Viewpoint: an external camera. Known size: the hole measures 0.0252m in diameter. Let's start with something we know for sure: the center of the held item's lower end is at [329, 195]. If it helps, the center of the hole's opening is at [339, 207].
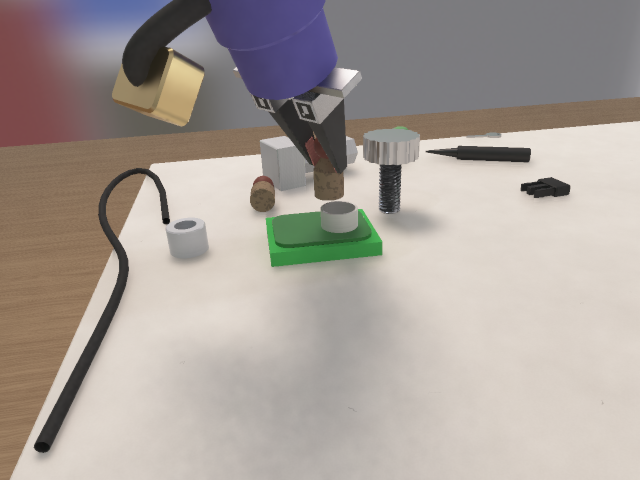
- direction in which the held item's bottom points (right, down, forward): [0.04, 0.90, 0.44]
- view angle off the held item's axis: 69°
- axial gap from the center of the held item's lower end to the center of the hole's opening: 7.4 mm
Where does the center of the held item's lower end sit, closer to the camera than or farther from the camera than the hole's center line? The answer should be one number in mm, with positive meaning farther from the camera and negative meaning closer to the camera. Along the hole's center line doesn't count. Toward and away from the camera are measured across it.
7.4
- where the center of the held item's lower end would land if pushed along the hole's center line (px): [329, 204]
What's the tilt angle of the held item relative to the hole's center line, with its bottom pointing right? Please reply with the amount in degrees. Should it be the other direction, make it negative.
0
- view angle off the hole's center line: 68°
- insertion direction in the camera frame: [0.04, 0.90, 0.44]
